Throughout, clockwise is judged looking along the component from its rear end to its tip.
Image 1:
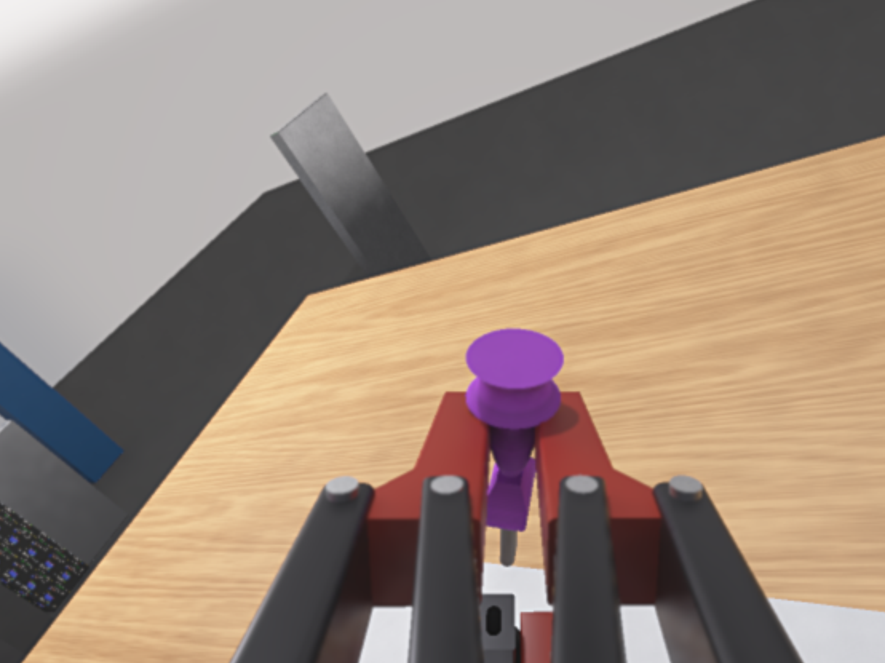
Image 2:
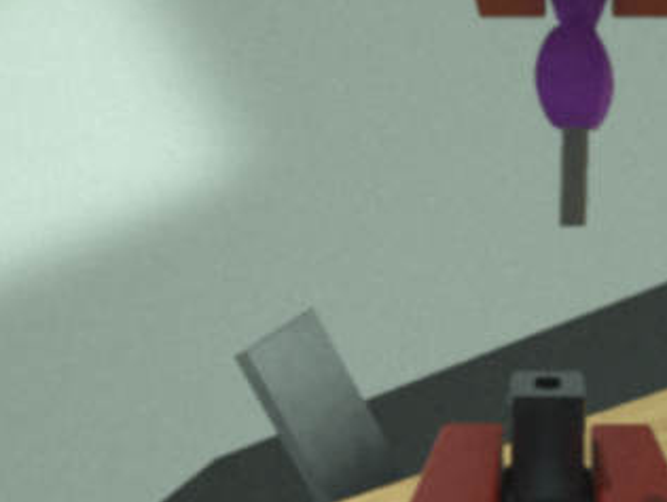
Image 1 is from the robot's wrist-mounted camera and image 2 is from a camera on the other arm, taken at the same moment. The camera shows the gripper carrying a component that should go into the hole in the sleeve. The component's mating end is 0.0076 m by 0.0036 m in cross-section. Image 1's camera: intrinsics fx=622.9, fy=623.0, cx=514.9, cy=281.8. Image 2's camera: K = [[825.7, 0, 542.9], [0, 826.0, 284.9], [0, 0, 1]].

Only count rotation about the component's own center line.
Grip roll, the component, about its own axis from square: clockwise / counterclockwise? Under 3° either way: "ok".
Clockwise
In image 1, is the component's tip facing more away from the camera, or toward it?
Away
